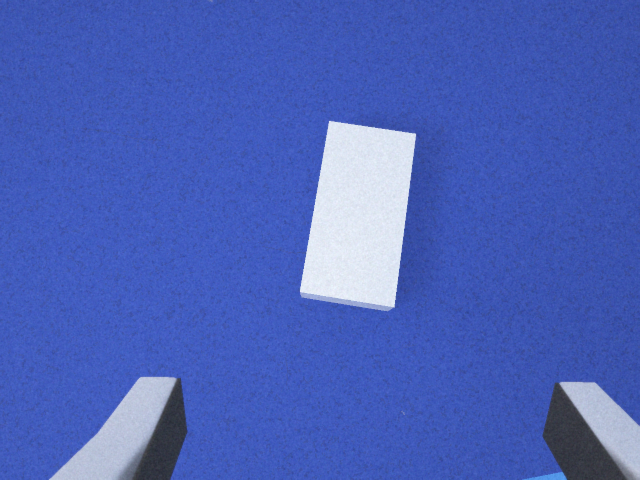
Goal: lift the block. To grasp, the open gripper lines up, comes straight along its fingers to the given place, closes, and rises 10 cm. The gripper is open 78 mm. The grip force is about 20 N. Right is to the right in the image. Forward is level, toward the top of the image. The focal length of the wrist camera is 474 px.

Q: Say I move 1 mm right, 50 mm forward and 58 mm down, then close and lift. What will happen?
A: The fingers miss it, and close on air.

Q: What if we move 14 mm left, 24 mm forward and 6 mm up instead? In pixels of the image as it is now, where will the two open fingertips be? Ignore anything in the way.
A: (115, 290) and (481, 294)
